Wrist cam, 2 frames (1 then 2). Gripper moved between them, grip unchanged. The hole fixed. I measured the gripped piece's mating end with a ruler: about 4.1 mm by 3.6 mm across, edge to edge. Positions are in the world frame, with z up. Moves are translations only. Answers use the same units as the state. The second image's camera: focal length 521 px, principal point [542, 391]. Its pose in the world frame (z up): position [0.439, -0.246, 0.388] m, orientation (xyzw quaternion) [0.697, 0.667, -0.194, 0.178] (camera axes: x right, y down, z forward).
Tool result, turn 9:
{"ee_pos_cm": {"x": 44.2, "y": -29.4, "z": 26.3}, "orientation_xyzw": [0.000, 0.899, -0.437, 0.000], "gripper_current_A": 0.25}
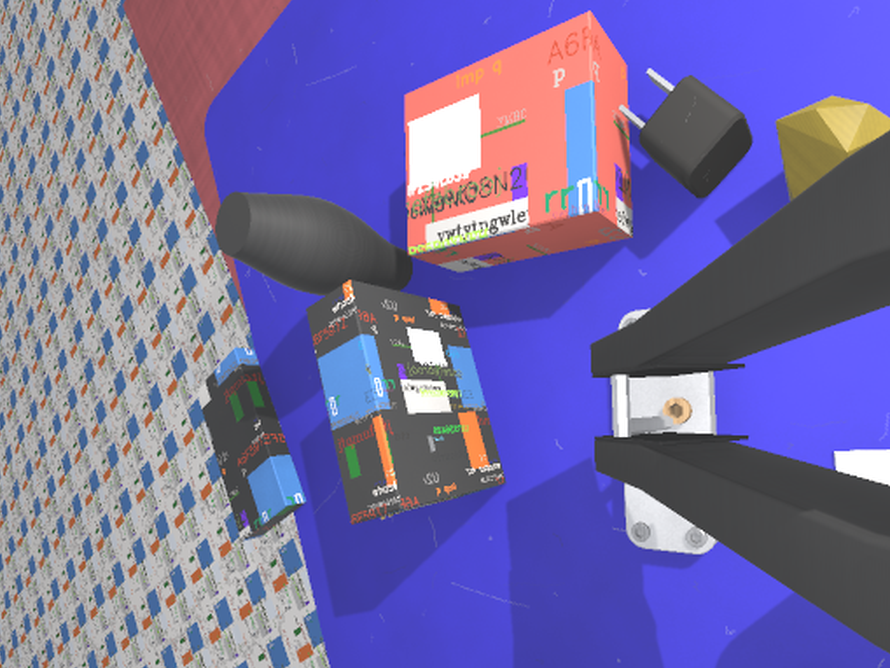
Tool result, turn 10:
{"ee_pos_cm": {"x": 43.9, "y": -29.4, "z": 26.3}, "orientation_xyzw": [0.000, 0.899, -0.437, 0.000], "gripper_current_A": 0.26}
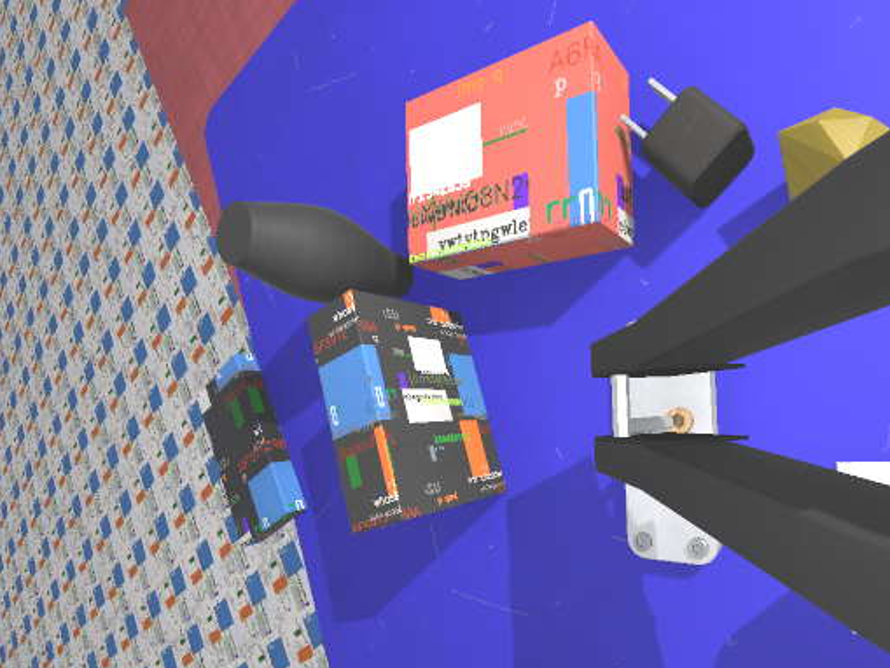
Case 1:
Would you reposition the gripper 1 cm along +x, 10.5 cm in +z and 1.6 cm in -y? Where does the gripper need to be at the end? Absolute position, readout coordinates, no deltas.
{"x": 44.9, "y": -31.0, "z": 36.8}
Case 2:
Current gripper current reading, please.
0.26 A
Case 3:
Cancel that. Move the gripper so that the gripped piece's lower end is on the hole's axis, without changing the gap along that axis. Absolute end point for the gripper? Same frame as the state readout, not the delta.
{"x": 43.9, "y": -29.4, "z": 26.3}
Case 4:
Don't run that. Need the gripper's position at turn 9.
{"x": 44.2, "y": -29.4, "z": 26.3}
